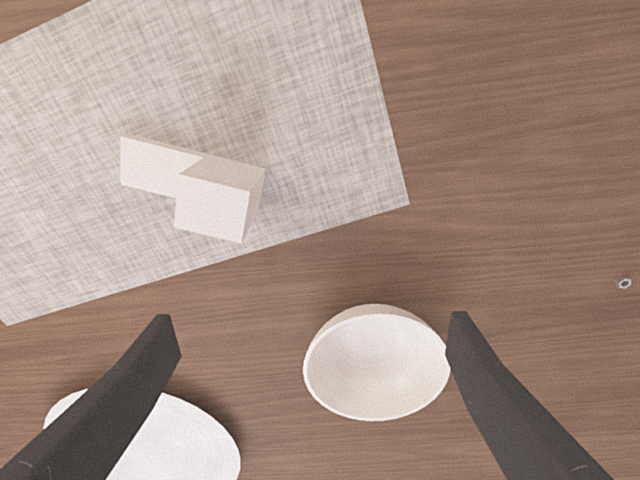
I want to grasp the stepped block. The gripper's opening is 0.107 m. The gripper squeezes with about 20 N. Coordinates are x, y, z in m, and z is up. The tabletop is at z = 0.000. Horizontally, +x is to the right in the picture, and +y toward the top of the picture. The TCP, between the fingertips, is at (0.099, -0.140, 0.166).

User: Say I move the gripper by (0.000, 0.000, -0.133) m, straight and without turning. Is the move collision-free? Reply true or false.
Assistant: false

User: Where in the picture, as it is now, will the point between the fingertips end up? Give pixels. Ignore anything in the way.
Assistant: (319, 212)
